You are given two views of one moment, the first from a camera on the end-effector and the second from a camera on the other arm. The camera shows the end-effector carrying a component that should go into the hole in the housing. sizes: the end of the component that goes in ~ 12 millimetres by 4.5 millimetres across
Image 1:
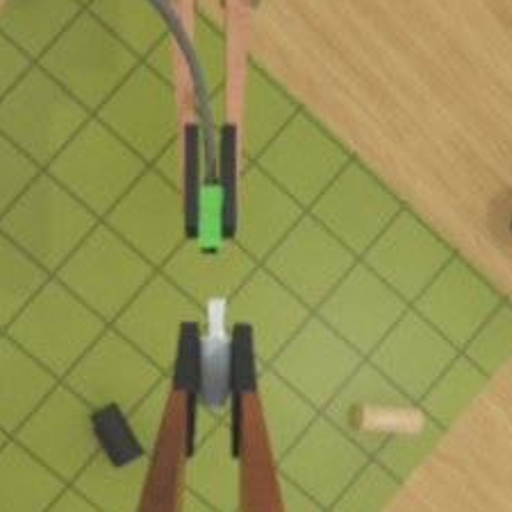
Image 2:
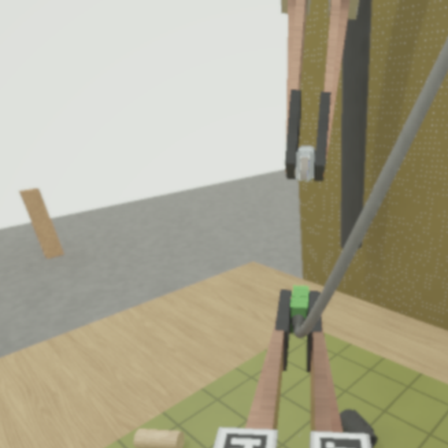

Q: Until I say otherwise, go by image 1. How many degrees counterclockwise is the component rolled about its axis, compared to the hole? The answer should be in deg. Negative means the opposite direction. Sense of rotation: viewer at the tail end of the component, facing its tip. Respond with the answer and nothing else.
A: 1
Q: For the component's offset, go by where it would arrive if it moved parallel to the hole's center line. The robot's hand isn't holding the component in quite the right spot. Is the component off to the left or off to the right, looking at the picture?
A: It's off to the right.
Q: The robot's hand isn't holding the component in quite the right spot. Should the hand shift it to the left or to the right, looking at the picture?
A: It should shift it to the left.
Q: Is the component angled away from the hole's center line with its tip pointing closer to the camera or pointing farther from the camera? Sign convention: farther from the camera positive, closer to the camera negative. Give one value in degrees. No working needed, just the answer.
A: -1
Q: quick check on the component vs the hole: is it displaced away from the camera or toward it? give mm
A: toward the camera, 62 mm
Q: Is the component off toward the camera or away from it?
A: toward
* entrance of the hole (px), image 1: (209, 250)
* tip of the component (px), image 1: (216, 301)
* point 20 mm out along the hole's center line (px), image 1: (207, 298)
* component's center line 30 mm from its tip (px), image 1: (214, 396)
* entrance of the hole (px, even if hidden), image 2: (300, 298)
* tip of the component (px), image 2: (304, 168)
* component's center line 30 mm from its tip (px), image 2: (306, 160)
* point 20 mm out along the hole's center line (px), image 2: (302, 283)
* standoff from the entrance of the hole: 29 mm
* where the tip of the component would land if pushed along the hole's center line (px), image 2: (301, 179)
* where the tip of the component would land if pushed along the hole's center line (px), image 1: (219, 209)
